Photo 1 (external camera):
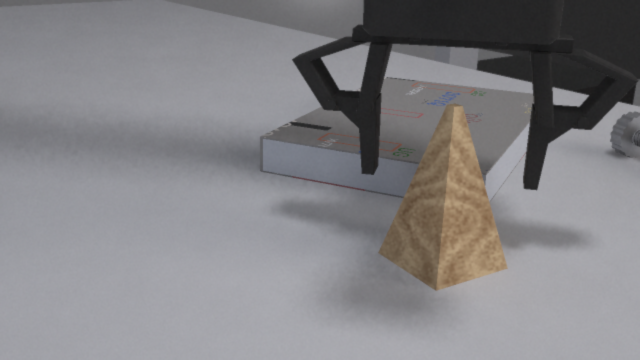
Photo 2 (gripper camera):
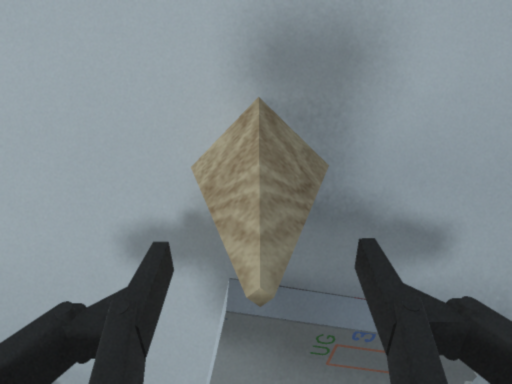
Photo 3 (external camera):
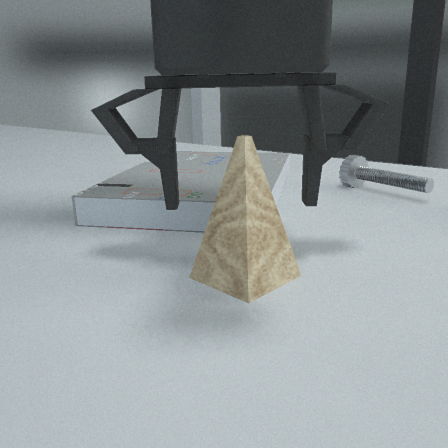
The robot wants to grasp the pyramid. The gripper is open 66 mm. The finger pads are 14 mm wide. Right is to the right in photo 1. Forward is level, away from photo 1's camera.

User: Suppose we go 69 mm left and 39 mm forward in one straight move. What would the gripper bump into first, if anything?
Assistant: Nothing
